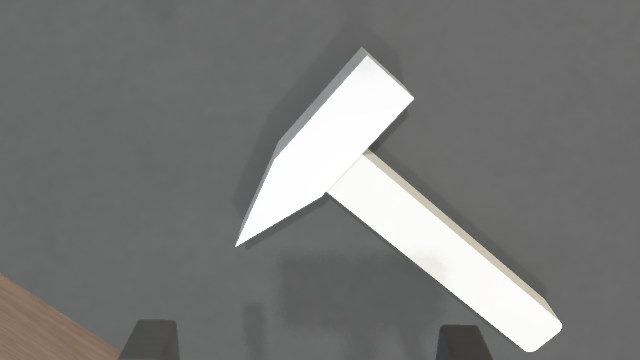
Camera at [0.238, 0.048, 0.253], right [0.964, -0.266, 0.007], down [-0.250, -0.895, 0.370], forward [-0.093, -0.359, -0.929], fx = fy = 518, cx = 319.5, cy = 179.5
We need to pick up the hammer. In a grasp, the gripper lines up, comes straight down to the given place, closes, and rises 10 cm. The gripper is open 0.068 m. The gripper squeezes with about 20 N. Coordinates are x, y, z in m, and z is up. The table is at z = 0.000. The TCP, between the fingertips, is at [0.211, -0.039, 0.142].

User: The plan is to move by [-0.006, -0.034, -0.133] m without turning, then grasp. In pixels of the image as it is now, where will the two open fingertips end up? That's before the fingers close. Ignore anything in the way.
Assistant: [252, 229] and [381, 231]

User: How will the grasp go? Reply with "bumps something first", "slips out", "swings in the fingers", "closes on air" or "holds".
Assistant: bumps something first
